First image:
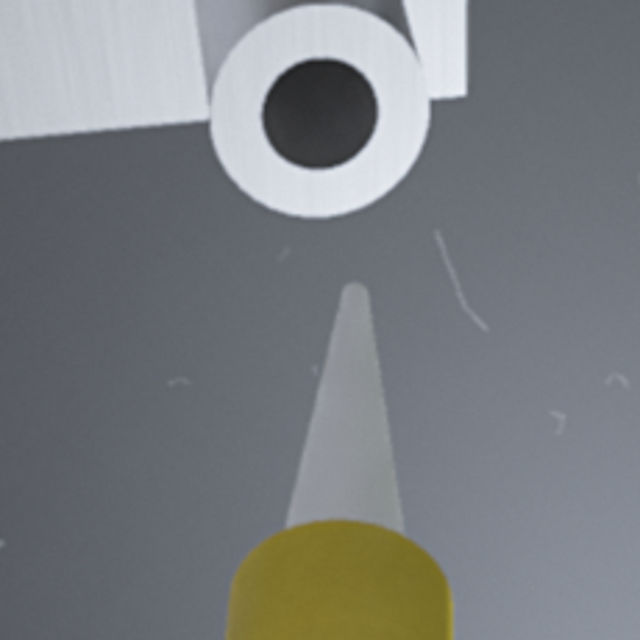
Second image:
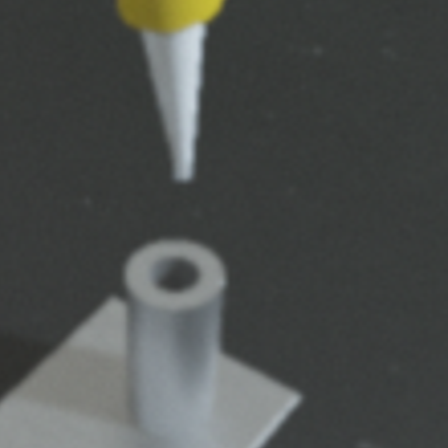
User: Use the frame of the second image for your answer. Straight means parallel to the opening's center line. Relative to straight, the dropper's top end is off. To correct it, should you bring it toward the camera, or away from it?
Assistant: away
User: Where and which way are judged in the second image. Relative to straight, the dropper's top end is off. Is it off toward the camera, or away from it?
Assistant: toward
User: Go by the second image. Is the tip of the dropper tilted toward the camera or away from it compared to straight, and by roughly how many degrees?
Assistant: Away from the camera, 7°
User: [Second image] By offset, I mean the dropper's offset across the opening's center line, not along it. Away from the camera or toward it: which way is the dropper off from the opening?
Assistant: toward
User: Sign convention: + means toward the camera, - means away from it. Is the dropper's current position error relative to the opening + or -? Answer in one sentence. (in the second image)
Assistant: The error is +.
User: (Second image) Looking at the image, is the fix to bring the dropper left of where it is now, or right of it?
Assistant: The fix is to bring it left.
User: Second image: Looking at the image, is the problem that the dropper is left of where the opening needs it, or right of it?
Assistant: It's right of it.
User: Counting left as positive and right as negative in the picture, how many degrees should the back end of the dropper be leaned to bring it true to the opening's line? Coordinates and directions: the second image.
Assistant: -5°
